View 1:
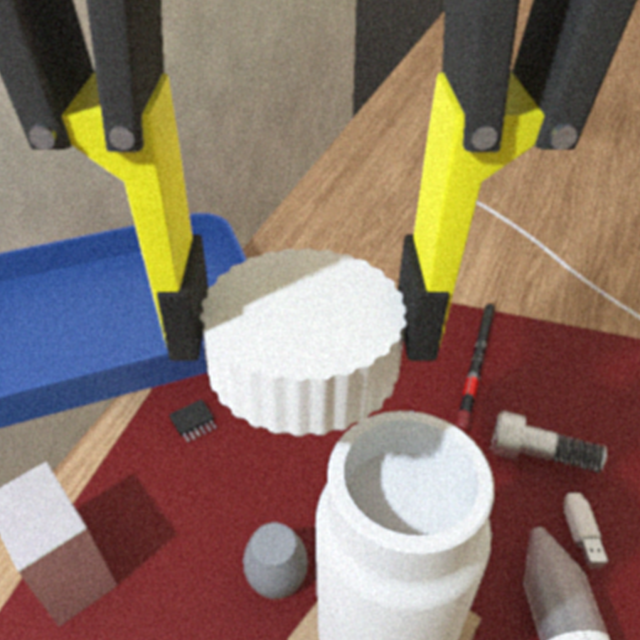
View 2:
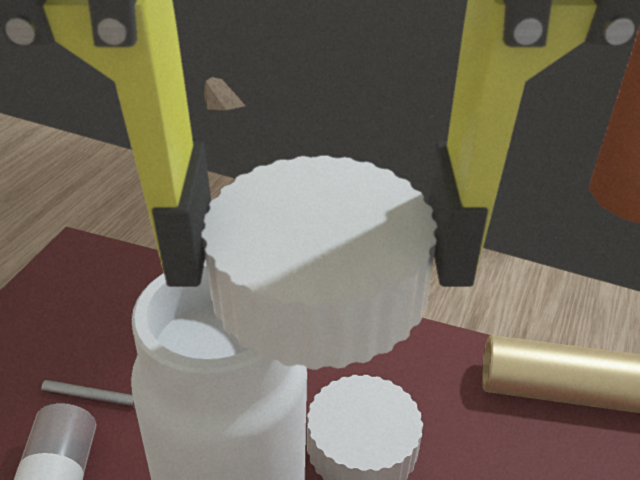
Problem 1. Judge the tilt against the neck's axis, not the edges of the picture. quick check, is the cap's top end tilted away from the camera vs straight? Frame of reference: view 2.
no
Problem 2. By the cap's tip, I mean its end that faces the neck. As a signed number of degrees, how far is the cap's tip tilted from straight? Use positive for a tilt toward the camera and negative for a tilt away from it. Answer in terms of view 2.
-2°
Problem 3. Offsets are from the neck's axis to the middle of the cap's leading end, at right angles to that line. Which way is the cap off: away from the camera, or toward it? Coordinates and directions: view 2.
toward
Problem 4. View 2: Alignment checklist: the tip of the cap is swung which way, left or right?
right
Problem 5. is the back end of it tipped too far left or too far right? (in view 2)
left
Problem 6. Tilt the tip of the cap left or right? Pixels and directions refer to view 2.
Left
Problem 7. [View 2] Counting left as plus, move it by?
28.5 mm
